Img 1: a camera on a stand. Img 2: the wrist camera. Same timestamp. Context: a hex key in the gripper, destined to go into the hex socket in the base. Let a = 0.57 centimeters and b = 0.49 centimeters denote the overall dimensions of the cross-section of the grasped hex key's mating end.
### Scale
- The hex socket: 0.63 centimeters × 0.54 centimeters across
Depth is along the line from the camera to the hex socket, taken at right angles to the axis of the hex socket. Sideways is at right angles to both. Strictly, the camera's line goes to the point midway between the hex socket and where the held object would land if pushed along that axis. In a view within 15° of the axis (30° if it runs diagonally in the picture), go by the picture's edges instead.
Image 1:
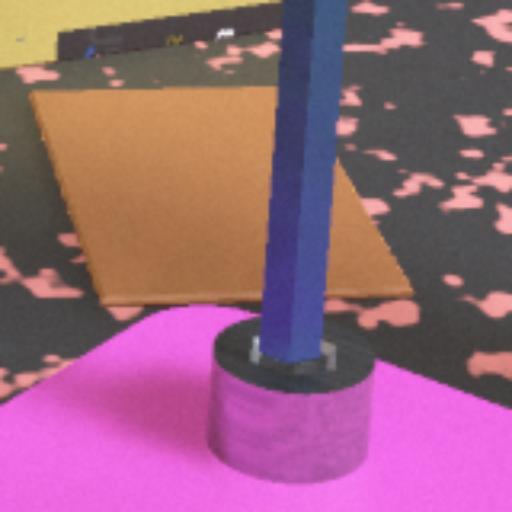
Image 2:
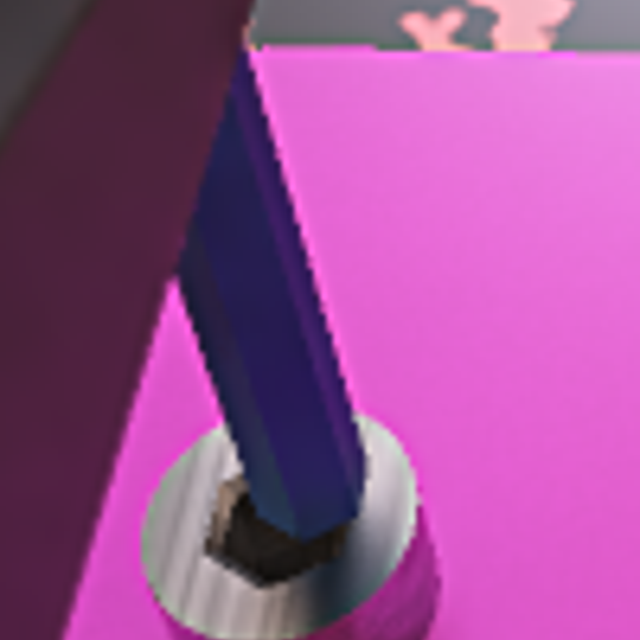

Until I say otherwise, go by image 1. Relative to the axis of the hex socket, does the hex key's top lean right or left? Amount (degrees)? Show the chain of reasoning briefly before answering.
Tip at (289, 349)
20 mm back along its center line: (306, 115)
If it were straight, that would be at (306, 115)
The difference has a component of 0.0 px left
At about 12.84 px/mm, that's 0.0 / 12.84 = 0.0 mm
Its top leans asin(0.0 / 20) = 0° that way
So: 0°

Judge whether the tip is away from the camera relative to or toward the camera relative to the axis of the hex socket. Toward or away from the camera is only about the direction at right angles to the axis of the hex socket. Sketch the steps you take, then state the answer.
Image 1: tip at (289, 349), hex socket at (294, 353)
Image 2: tip at (315, 493), hex socket at (280, 518)
Let g be the gap along the axis, d the offset away from image 1's camera, and s the offset to the right in image 1
s ≈ -0.3 mm
In image 1 it looks 0.2 mm out along the axis: 0.89 g + 0.46 d = 0.2
In image 2 it looks 1.9 mm across the axis (right is positive): -1.0 d - 0.06 s = 1.9
Solving: g = 1.2 mm, d = -1.9 mm
So: Toward

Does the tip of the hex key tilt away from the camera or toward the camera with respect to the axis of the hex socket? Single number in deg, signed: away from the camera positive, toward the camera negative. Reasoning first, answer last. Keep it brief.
Tip at (289, 349)
20 mm back along its center line: (306, 115)
If it were straight, that would be at (306, 115)
The difference has a component of 0.0 px away from the camera
At about 5.08 px/mm, that's 0.0 / 5.08 = 0.0 mm
Its top leans asin(0.0 / 20) = 0° that way
So: 0

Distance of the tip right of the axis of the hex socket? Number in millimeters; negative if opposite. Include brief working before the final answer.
Tip at (289, 349), hex socket at (294, 353)
Gap along the axis ≈ 1.3 mm
Pushed straight in, it lands at (288, 364)
Its miss has a component of 4.4 px left
Scale that way ≈ 12.52 px/mm
Offset = 4.4 / 12.52 = 0.4 mm
So: -0.4

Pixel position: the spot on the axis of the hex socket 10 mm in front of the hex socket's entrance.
(302, 238)

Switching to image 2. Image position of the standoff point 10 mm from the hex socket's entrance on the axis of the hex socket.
(240, 403)

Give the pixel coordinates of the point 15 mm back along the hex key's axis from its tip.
(256, 312)

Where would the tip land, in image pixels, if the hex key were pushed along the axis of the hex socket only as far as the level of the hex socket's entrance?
(319, 507)
